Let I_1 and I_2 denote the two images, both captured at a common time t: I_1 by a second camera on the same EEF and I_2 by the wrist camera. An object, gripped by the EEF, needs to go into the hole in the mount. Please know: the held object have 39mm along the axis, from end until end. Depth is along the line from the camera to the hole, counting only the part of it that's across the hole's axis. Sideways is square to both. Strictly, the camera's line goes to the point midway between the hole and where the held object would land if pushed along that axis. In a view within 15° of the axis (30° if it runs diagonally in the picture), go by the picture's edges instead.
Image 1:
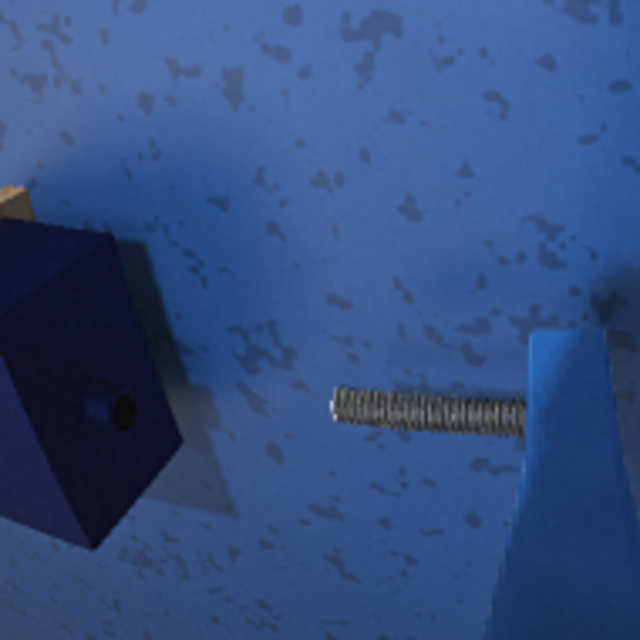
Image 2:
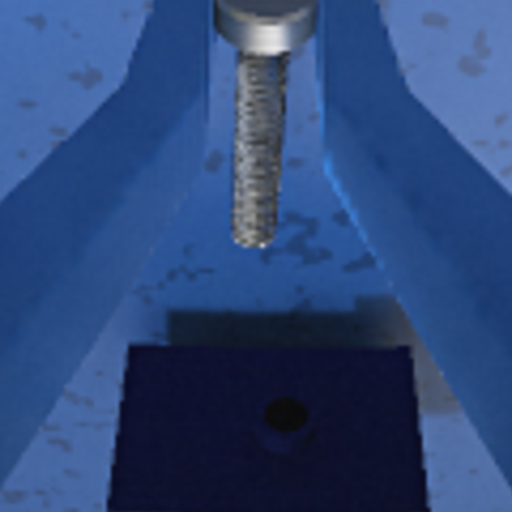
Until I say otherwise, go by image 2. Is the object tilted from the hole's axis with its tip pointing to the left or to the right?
left
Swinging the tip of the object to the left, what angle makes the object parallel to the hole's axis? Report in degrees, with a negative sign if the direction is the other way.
-1.6
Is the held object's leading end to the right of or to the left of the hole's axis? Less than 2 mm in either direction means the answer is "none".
left
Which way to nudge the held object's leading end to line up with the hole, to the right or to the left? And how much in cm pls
0.54 cm right
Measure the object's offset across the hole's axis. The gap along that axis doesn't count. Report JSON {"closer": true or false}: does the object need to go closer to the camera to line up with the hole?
{"closer": true}
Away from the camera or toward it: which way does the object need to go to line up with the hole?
toward
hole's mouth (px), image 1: (124, 412)
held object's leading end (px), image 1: (338, 404)
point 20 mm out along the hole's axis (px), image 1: (230, 434)
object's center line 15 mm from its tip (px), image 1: (439, 413)
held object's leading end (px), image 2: (253, 232)
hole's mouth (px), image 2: (286, 414)
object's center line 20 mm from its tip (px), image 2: (259, 120)
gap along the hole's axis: 3.71 cm
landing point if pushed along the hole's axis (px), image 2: (251, 388)
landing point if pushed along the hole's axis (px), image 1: (130, 371)
